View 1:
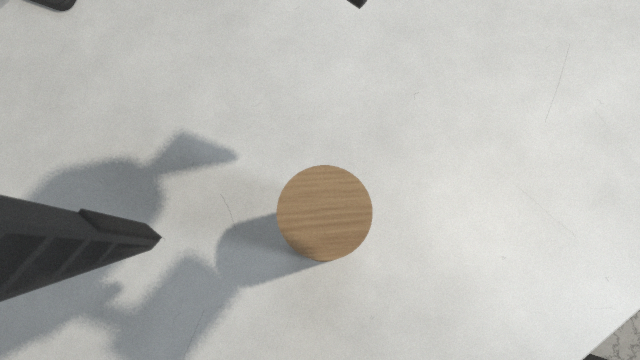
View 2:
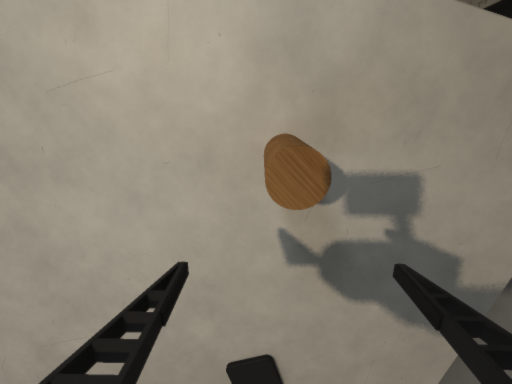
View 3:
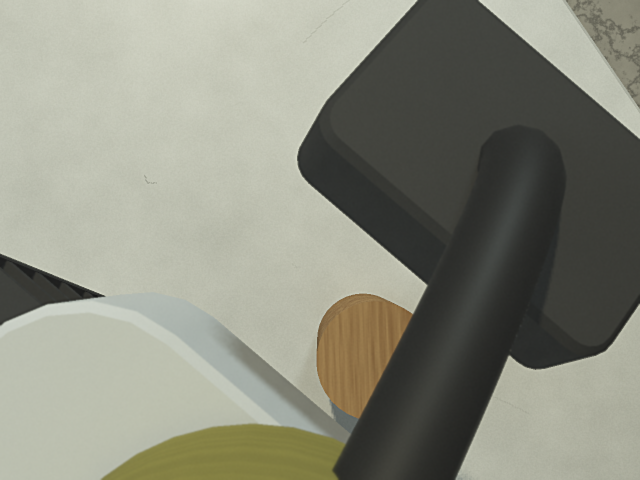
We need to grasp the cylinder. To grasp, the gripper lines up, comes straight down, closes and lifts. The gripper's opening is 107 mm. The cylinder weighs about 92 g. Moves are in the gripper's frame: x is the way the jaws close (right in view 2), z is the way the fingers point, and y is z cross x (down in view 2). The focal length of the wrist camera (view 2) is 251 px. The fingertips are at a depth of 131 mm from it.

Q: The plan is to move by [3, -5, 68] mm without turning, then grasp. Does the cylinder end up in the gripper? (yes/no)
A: no

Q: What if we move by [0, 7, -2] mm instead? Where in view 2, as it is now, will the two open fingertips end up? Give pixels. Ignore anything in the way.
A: [188, 281] and [392, 283]

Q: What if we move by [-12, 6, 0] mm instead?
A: [167, 278] and [368, 280]

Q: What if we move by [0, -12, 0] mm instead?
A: [186, 247] and [397, 248]

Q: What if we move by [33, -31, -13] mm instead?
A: [249, 225] and [496, 227]
